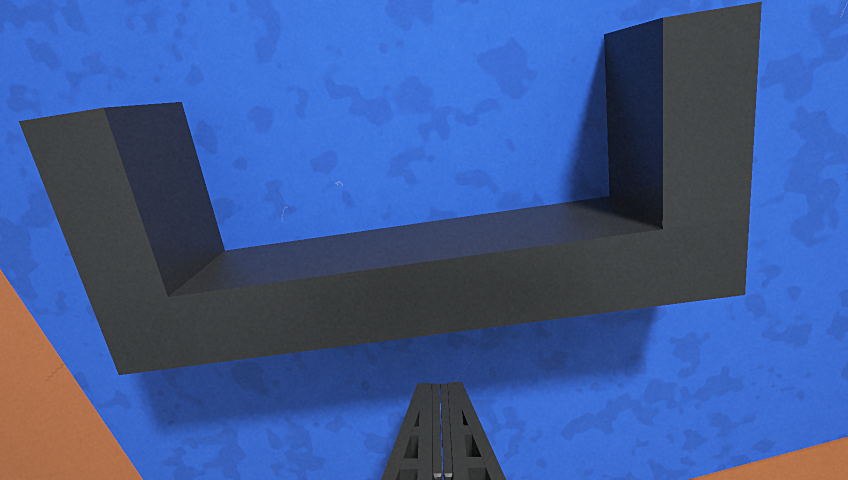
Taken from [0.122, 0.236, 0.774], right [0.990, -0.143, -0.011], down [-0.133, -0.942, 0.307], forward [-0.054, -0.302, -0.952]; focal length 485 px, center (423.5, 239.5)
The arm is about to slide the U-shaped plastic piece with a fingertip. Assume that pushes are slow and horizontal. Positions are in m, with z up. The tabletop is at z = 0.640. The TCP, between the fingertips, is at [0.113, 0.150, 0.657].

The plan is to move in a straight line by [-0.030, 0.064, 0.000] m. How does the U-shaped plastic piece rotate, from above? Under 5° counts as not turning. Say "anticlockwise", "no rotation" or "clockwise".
clockwise
